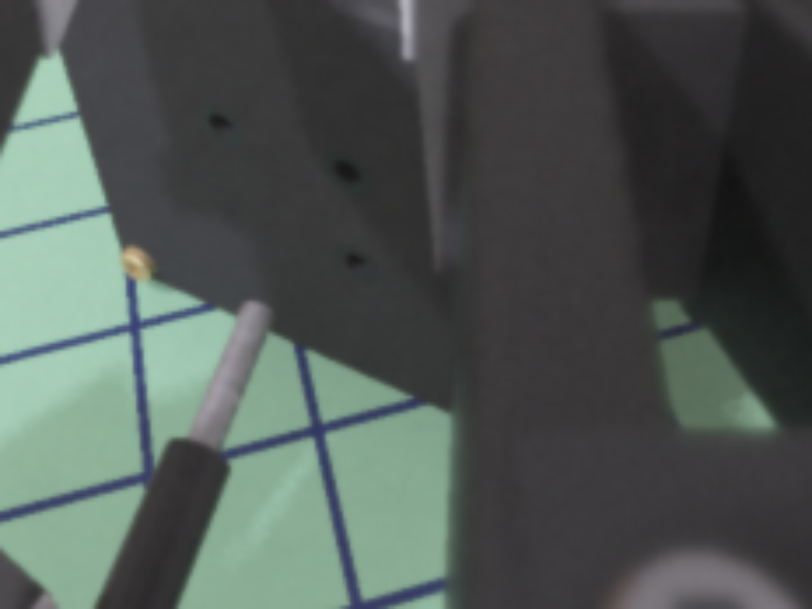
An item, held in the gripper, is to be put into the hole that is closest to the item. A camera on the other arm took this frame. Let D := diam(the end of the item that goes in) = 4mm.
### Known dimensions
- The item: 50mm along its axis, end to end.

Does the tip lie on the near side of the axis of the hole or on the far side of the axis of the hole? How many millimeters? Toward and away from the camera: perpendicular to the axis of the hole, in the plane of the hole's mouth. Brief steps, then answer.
Tip at (260, 308), hole at (346, 171)
Gap along the axis ≈ 23.6 mm
Pushed straight in, it lands at (354, 162)
Its miss has a component of 12.5 px to the near side
Scale that way ≈ 4.2 px/mm
Offset = 12.5 / 4.2 = 3.0 mm
=> Near side, 3.0 mm
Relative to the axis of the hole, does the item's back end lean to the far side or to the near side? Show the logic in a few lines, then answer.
If it were straight, the item would be seen about 65° from end-on
It's seen about 62° from end-on
Its back end leans 65 - 62 = 3° to the near side, so its tip points to the far side
=> Near side
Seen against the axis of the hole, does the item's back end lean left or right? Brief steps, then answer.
Tip at (260, 308)
30 mm back along its center line: (148, 577)
If it were straight, that would be at (100, 553)
The difference has a component of 53.2 px right
At about 10.42 px/mm, that's 53.2 / 10.42 = 5.1 mm
Its back end leans asin(5.1 / 30) = 10° that way, so its tip points left
=> Right
